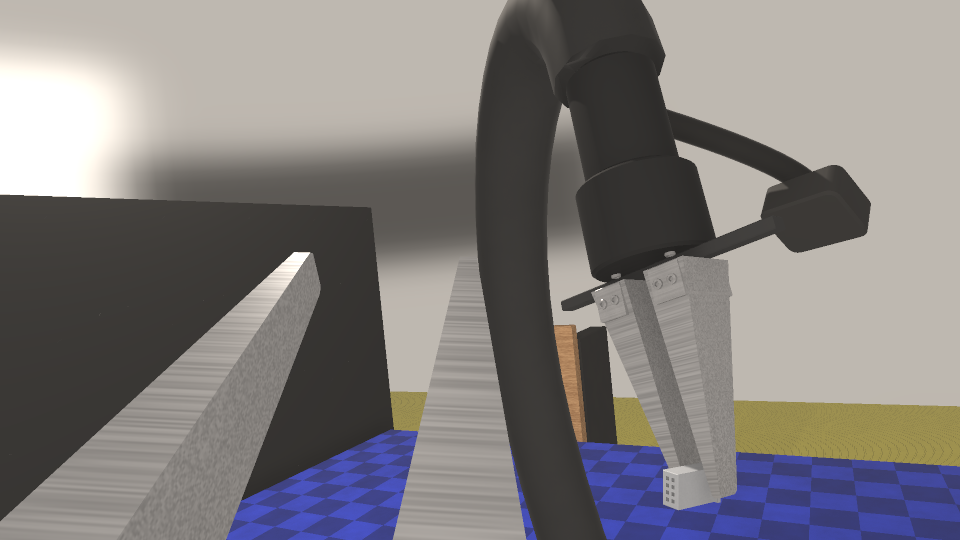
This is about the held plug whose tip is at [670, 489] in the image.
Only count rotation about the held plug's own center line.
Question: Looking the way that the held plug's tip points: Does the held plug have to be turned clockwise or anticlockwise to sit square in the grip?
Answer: Clockwise
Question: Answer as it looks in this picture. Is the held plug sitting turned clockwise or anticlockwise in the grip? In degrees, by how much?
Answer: Clockwise, 17°
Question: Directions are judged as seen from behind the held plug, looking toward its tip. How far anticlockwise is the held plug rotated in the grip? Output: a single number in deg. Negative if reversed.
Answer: 17
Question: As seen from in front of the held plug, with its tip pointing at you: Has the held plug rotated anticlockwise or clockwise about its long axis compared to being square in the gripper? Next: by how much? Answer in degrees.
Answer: Clockwise, 17°
